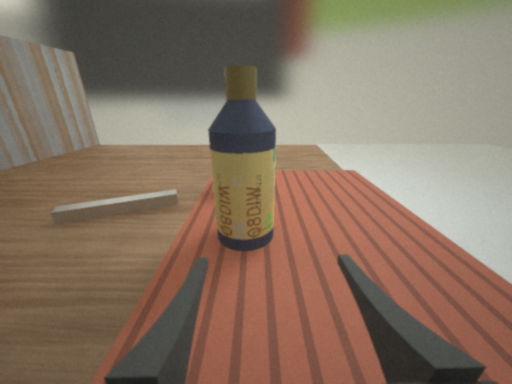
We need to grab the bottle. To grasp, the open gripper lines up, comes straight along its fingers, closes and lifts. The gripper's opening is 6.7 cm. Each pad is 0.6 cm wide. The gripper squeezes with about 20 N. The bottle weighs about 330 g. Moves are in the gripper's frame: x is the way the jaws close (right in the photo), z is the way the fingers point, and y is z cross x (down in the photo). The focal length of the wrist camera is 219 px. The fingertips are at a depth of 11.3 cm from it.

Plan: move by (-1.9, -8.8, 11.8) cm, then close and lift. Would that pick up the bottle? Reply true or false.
false
